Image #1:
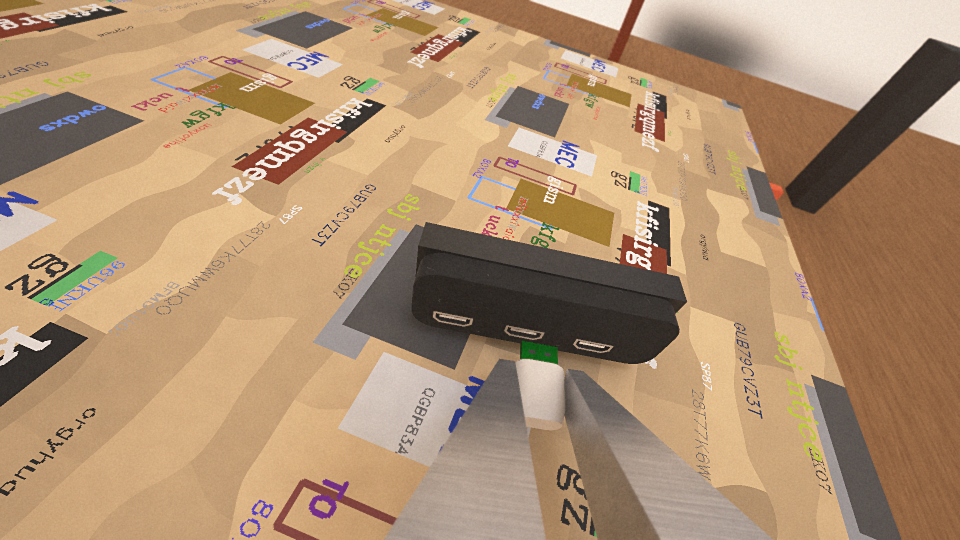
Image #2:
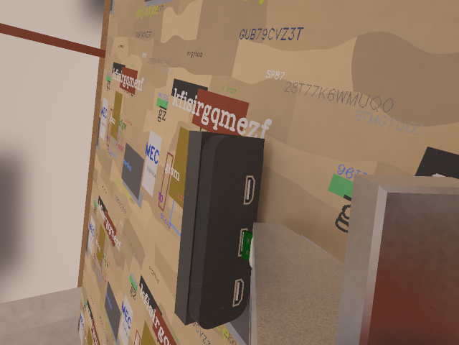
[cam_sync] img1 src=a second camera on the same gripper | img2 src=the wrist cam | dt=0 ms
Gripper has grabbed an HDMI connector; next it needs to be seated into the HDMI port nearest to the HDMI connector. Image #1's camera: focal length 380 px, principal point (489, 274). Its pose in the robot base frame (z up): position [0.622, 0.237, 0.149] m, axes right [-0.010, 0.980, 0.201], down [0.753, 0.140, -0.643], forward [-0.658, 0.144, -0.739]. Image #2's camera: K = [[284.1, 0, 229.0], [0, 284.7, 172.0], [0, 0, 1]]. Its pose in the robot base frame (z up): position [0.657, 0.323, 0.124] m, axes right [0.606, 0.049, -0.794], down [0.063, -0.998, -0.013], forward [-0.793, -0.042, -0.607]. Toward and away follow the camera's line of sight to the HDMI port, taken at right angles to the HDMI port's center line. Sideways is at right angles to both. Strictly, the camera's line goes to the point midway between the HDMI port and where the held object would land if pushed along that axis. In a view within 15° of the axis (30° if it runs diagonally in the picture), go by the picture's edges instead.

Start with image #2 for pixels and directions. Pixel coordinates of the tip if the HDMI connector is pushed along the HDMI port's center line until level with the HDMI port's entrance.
(233, 237)
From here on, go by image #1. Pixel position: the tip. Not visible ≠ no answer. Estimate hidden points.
(538, 346)
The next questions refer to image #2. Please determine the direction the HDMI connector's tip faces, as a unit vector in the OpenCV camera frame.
[-0.60, -0.14, 0.79]
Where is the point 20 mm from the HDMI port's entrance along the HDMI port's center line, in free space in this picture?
(268, 255)
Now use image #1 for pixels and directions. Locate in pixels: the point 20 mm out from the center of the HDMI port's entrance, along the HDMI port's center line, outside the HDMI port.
(521, 377)
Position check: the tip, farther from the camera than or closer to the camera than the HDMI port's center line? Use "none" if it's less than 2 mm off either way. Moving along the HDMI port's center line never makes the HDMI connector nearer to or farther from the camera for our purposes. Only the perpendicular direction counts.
Closer
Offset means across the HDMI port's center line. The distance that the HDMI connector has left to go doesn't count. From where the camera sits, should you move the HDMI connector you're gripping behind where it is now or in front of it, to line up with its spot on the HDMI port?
Behind
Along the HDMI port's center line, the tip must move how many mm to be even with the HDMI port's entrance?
10.1 mm
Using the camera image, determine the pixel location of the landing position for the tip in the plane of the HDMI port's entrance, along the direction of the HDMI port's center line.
(538, 324)
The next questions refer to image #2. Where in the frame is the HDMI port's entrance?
(243, 242)
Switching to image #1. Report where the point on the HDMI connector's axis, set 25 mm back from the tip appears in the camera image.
(538, 409)
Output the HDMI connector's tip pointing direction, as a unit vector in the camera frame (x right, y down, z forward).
[0.08, -0.74, 0.67]
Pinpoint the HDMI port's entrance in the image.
(523, 333)
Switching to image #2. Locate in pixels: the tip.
(245, 243)
